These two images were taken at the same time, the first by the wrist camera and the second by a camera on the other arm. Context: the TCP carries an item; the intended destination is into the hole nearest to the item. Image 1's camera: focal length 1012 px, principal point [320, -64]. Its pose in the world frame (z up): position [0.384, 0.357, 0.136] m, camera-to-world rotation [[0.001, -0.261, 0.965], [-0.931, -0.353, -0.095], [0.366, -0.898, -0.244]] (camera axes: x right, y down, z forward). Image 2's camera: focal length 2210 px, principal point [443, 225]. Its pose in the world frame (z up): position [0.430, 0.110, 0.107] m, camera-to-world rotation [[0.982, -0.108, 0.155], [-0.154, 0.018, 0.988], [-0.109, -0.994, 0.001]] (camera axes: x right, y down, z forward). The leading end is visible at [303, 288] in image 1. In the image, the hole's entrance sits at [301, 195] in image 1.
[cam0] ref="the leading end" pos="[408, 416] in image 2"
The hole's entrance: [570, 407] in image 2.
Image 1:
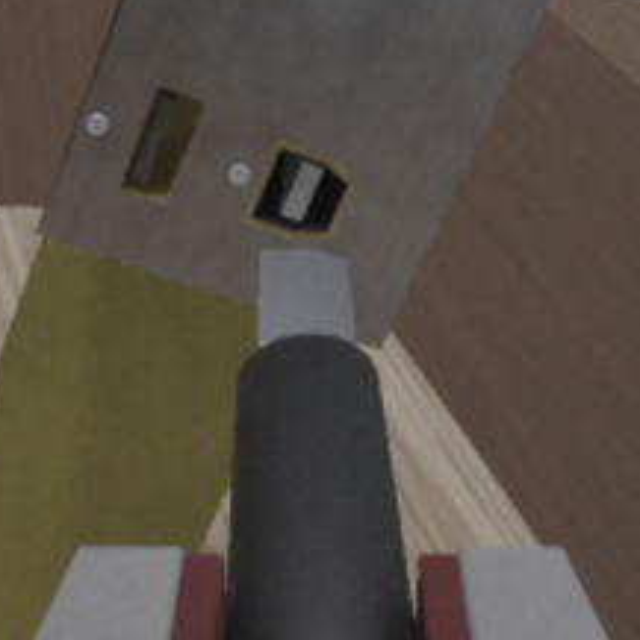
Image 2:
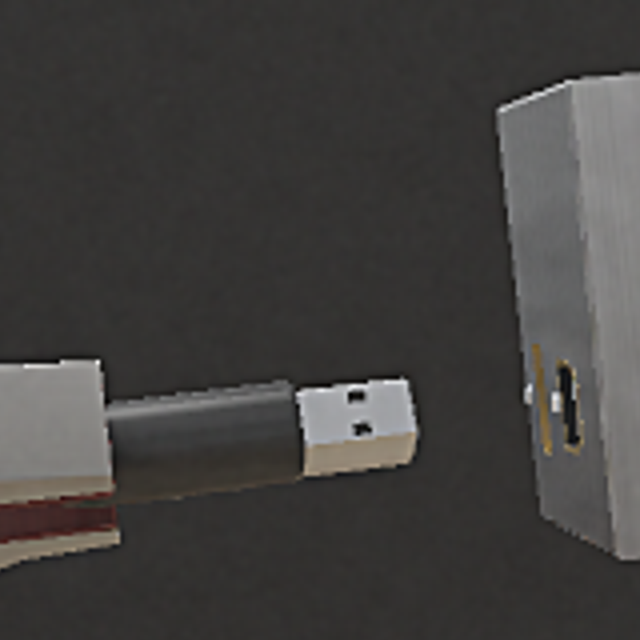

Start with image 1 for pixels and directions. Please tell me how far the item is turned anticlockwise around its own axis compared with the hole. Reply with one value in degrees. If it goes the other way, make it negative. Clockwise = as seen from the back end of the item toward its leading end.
21
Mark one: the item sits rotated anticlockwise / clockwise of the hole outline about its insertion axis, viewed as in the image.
anticlockwise
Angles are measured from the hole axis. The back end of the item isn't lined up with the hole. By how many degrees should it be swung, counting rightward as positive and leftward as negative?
-3°
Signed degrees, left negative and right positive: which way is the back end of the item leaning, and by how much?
+3°
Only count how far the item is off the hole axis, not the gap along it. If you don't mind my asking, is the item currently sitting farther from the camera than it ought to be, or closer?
closer
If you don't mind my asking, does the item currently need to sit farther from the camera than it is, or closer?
farther
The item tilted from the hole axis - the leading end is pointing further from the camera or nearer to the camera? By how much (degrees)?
1° nearer
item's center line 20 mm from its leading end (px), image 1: [312, 471]
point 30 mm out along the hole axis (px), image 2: [290, 441]
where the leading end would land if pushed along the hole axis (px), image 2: [569, 396]
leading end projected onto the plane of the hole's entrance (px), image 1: [306, 187]
